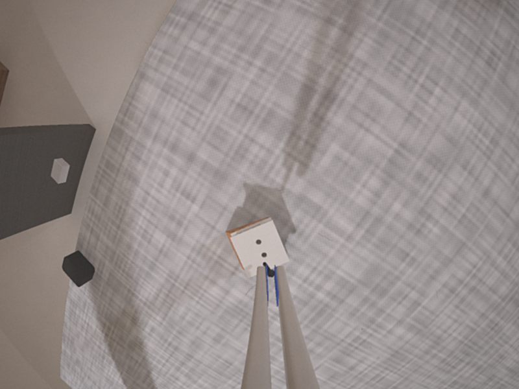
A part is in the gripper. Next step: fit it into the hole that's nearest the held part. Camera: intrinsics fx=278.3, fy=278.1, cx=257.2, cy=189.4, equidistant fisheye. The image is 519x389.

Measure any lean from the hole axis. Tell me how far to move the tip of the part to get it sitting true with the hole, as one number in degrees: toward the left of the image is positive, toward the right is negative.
-7°
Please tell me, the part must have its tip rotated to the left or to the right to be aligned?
To the right.
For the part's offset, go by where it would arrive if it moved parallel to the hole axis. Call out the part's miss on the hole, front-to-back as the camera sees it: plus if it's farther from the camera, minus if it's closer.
+2 mm
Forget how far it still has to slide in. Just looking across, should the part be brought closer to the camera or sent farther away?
closer
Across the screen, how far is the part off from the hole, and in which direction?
2 mm to the left
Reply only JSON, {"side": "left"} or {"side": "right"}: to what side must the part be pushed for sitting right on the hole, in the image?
{"side": "right"}
